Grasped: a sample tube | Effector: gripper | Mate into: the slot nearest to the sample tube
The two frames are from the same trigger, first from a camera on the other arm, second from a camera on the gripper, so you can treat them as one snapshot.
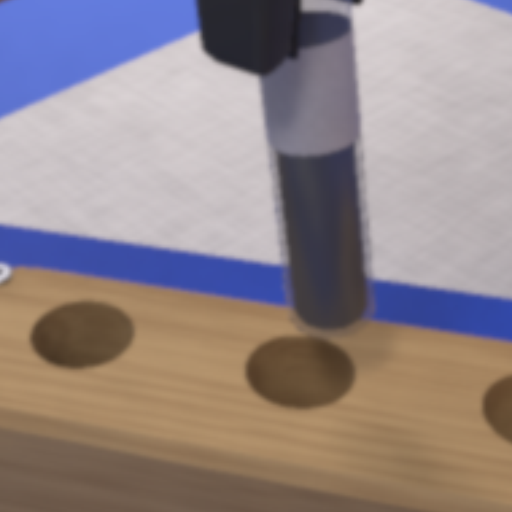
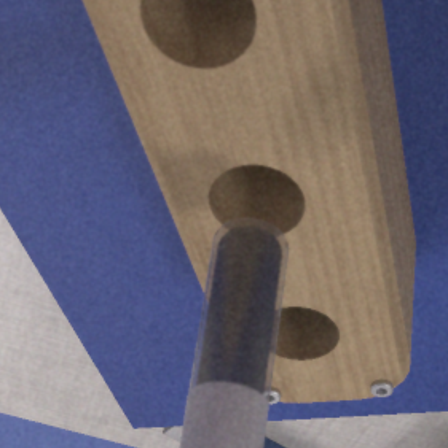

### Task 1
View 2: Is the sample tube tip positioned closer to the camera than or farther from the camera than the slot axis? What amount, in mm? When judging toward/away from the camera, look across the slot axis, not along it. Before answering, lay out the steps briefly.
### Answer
View 2: tip at [251, 239], slot at [256, 203]
View 1: tip at [332, 315], slot at [300, 370]
Let g be the gap along the axis, d the offset away from view 2's camera, and s the offset to the right in view 2
s ≈ 0.0 mm
In view 2 it looks 4.8 mm out along the axis: 0.7 g + 0.71 d = 4.8
In view 1 it looks 3.7 mm across the axis (right is positive): -0.86 d - 0.51 s = 3.7
Solving: g = 11.2 mm, d = -4.3 mm
Answer: 4.3 mm closer

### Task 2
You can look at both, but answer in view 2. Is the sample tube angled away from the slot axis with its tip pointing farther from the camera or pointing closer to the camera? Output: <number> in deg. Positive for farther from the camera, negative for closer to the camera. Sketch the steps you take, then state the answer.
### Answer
If it were straight, the sample tube would be seen about 47° from end-on
It's seen about 55° from end-on
Its tail end leans 55 - 47 = 8° farther from the camera, so its tip points closer to the camera
Answer: -8
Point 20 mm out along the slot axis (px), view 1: [303, 244]
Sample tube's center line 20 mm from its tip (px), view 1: [317, 171]
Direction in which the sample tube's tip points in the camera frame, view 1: [0.16, 0.86, 0.49]
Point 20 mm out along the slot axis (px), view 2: [241, 311]
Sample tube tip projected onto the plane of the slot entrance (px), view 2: [259, 180]
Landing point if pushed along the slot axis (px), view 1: [328, 383]
